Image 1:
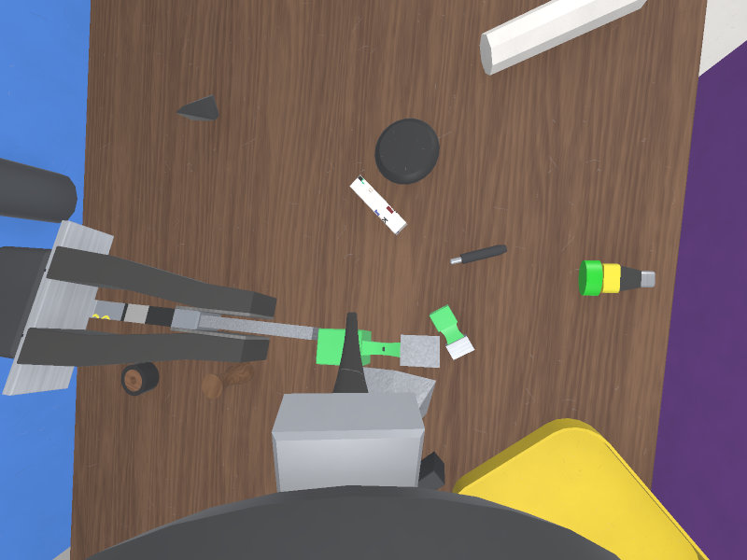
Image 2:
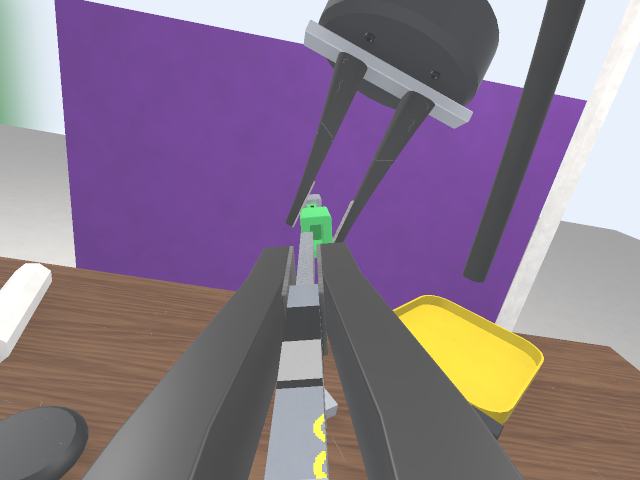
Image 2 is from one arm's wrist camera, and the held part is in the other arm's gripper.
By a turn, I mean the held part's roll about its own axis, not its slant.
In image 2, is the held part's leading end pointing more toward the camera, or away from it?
Toward
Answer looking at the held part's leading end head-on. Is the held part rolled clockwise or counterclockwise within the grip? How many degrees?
Counterclockwise, 30°
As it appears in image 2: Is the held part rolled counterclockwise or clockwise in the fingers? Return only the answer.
Counterclockwise
